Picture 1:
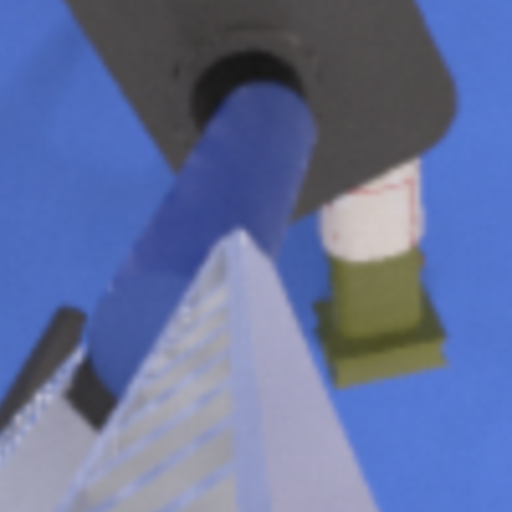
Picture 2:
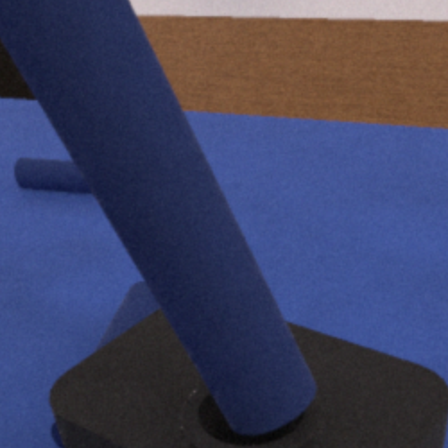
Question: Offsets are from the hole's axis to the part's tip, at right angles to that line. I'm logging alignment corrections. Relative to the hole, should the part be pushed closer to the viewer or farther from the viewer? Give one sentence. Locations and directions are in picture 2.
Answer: It should be pushed farther from the viewer.

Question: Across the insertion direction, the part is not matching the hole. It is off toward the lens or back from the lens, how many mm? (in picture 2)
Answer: Toward the lens, 3 mm.

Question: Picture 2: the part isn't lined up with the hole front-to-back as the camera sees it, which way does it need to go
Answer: back, away from the camera

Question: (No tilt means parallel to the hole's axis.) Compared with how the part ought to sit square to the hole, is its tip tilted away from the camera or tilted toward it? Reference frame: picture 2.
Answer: Toward it

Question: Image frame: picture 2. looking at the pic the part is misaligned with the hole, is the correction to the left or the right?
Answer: to the left

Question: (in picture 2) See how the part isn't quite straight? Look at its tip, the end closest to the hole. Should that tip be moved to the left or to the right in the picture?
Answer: Left
